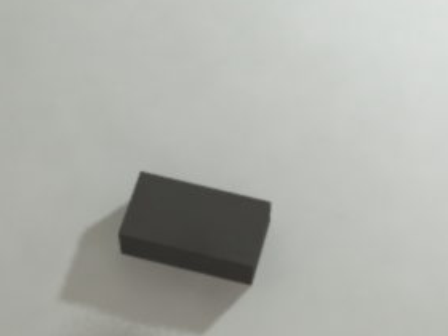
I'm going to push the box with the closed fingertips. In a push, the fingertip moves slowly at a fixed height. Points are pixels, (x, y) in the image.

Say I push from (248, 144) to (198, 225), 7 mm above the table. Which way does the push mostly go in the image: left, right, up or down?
down

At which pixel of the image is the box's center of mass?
(195, 227)

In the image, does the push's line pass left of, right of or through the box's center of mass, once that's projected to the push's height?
Through it

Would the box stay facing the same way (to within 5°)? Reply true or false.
true
